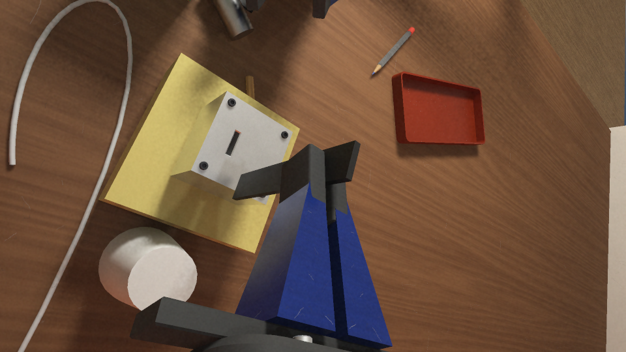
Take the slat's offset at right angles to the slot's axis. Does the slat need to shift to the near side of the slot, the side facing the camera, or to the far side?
far
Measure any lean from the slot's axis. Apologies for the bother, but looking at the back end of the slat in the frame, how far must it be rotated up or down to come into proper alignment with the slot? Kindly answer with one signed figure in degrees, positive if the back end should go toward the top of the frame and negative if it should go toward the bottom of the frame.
-3°
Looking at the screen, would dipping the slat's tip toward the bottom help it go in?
No
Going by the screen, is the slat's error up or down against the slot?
The error is down on the screen.
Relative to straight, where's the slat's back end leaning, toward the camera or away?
It's leaning away from the camera.
